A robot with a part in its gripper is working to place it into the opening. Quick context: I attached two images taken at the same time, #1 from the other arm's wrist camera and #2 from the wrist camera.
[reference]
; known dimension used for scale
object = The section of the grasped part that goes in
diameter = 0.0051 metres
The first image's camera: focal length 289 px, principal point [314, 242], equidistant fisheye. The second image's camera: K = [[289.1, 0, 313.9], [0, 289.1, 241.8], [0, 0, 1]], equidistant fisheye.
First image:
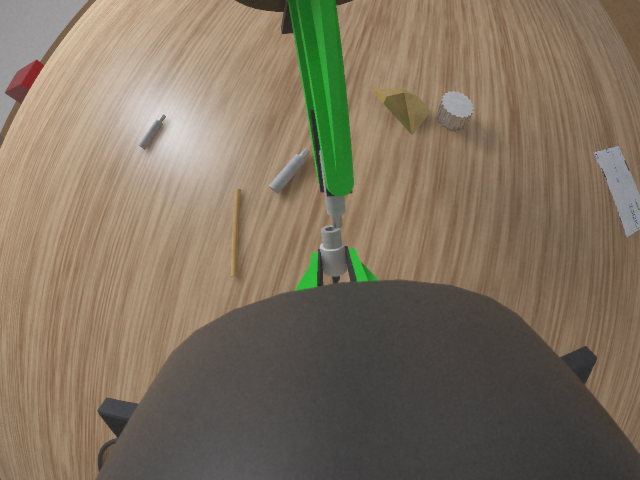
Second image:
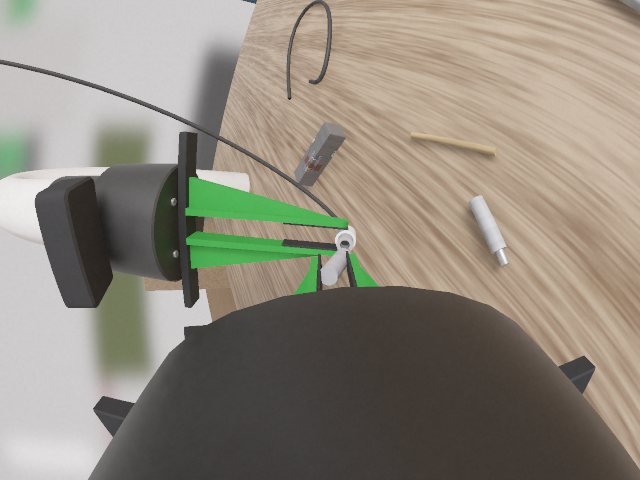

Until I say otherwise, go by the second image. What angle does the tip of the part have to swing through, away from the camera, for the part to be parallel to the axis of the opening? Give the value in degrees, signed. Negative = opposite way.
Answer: 0
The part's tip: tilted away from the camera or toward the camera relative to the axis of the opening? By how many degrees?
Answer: 0°
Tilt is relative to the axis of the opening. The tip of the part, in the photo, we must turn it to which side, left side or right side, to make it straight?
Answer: left
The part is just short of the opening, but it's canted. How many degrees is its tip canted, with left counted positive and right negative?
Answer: -10°
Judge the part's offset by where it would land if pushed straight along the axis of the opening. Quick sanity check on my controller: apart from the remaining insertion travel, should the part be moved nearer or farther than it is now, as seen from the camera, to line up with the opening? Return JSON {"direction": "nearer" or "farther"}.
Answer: {"direction": "nearer"}
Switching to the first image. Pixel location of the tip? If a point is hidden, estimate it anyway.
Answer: [337, 225]
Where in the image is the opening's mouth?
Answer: [330, 228]
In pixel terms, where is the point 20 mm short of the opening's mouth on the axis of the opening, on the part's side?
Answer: [326, 189]
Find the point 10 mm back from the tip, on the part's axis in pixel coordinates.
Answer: [336, 208]
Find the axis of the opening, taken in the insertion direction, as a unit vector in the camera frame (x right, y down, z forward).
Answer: [0.13, 0.90, 0.42]
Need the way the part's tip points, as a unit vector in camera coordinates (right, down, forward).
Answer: [0.13, 0.81, 0.58]
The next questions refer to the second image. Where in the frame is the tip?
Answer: [346, 252]
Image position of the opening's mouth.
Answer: [344, 245]
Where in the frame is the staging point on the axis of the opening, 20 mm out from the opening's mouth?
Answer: [343, 256]
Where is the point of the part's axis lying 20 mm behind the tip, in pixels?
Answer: [338, 262]
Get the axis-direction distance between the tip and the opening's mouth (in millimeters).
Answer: 0.6
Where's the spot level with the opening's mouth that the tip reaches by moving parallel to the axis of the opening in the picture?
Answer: [346, 251]
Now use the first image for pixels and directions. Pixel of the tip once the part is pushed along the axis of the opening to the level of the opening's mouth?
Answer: [337, 226]
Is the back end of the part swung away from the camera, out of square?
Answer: No
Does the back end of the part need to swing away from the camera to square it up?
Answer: Yes
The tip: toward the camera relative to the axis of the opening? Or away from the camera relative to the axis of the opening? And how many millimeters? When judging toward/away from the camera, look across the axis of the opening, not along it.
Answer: 1.6 mm away
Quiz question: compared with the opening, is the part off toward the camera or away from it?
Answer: Away from it
